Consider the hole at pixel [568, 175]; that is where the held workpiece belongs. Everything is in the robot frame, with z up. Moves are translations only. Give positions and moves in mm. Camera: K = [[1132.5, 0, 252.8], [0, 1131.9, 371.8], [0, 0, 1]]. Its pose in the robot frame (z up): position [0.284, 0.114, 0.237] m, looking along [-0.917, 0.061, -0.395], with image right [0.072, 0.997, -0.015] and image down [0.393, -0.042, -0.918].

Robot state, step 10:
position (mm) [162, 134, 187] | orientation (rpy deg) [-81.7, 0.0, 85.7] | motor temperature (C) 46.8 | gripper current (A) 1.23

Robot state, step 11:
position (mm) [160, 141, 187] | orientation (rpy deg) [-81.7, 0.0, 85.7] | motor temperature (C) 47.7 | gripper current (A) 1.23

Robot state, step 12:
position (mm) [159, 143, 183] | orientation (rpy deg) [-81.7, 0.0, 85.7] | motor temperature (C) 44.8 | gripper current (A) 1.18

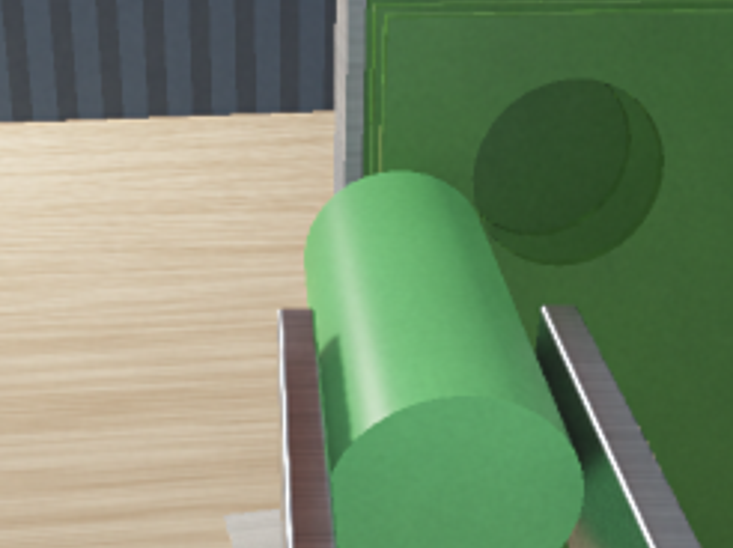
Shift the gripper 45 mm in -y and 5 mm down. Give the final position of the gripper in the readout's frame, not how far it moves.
[159, 98, 178]

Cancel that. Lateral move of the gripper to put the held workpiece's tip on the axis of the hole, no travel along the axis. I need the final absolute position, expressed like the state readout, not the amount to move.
[161, 168, 194]
